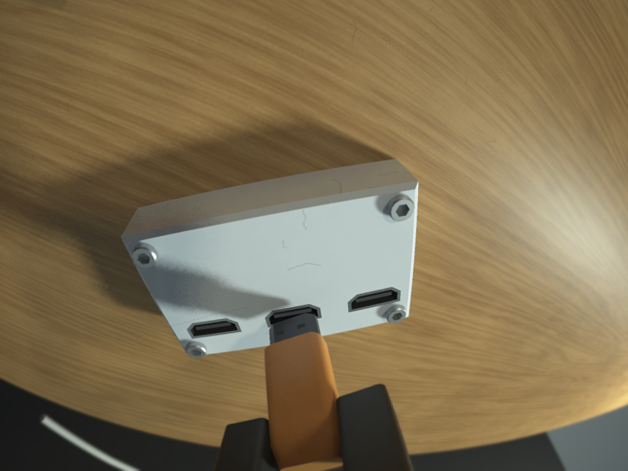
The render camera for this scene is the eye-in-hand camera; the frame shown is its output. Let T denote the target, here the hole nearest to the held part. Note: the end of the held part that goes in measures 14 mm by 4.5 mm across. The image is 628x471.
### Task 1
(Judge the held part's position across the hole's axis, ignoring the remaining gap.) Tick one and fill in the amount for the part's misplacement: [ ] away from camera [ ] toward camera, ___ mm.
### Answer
Toward camera, 1.1 mm

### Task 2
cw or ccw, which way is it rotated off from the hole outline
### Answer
ccw

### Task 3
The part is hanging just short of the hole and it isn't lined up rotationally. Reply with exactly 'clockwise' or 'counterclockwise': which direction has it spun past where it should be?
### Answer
counterclockwise

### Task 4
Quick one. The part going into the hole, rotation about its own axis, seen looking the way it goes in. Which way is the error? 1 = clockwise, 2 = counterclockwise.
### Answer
2
